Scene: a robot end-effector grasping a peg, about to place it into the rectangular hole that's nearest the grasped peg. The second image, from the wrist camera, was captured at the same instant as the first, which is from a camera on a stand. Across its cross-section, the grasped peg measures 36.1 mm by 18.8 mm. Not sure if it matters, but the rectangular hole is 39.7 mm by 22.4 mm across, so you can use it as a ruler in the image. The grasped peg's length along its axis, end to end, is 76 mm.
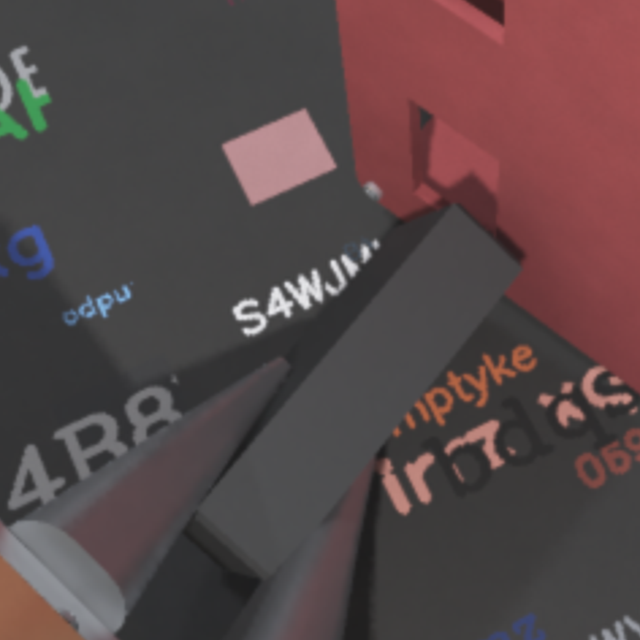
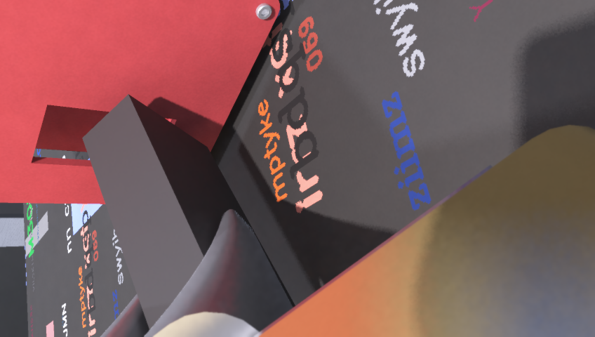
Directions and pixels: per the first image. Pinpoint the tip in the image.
[459, 243]
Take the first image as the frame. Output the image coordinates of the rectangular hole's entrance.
[453, 178]
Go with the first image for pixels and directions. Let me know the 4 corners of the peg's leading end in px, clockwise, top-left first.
[404, 226], [460, 203], [520, 261], [459, 278]
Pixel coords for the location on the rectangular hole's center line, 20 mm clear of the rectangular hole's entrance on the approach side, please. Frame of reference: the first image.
[389, 248]
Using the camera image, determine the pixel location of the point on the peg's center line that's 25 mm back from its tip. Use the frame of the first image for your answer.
[382, 335]
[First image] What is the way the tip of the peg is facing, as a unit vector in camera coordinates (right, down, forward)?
[0.59, -0.68, 0.42]
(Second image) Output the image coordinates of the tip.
[148, 140]
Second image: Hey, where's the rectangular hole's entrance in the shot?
[106, 140]
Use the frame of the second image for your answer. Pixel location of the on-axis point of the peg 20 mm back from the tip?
[168, 183]
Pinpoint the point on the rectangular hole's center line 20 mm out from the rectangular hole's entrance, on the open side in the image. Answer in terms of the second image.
[121, 185]
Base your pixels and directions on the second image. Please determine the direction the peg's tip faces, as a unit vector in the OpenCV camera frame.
[-0.45, -0.66, 0.60]
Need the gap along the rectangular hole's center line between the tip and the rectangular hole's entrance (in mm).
6.9
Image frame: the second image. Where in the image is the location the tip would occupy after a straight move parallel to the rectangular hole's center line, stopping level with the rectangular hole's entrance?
[142, 126]
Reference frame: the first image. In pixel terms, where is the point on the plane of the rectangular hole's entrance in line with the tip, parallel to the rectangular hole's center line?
[480, 219]
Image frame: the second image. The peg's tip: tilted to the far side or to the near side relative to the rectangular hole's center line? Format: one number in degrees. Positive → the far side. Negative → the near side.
0.7
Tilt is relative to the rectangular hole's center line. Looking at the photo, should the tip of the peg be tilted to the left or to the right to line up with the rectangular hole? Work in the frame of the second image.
To the right.
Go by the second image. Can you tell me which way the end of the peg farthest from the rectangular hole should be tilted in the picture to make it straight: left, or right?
Left
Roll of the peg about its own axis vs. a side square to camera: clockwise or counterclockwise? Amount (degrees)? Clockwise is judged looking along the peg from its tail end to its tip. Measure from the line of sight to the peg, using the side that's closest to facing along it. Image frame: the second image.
26.6 deg counterclockwise
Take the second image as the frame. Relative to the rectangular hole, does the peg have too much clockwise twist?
Yes.
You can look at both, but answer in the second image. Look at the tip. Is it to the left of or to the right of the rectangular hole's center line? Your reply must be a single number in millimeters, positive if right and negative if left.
11.9
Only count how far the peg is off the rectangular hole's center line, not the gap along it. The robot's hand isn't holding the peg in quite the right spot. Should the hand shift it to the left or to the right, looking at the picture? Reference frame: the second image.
It should shift it to the left.
